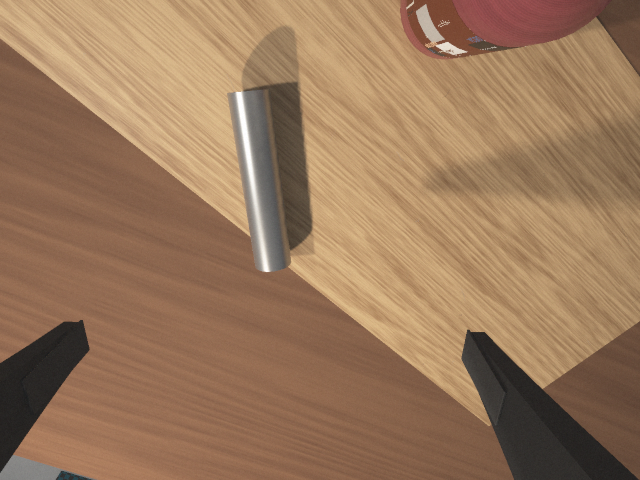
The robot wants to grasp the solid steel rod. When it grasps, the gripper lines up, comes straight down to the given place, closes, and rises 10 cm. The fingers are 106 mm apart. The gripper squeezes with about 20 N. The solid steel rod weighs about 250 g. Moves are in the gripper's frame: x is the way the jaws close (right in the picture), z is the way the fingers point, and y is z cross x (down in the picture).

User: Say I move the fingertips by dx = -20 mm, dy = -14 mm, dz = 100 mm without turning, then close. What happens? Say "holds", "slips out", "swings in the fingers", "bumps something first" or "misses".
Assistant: misses
